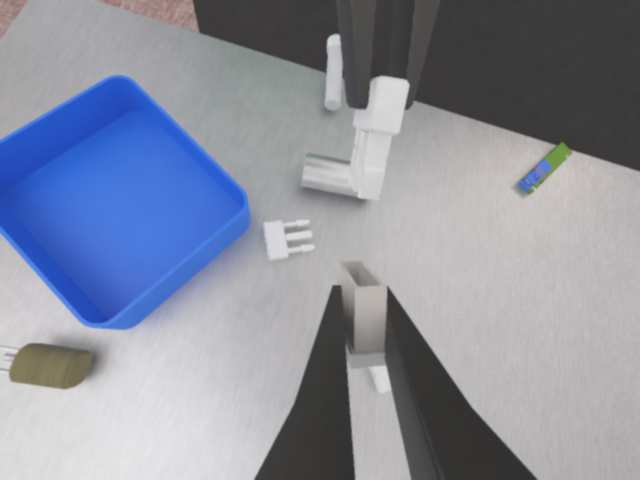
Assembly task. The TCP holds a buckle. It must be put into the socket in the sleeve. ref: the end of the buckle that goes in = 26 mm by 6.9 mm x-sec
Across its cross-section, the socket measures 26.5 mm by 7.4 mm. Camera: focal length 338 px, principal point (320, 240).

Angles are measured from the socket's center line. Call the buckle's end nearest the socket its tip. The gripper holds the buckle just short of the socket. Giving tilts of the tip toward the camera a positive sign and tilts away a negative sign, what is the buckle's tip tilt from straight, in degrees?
-5.8°
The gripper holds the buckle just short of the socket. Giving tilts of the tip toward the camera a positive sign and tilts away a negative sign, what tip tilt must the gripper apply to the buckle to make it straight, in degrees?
+5.8°
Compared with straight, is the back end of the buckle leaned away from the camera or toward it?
Toward the camera
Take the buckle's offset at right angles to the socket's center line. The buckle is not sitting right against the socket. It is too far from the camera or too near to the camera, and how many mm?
Too far from the camera, by 10.8 mm.
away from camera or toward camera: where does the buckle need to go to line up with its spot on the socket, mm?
toward camera, 10.8 mm
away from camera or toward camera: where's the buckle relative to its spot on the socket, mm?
away from camera, 10.8 mm
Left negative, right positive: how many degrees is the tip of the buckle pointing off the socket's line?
-9.7°
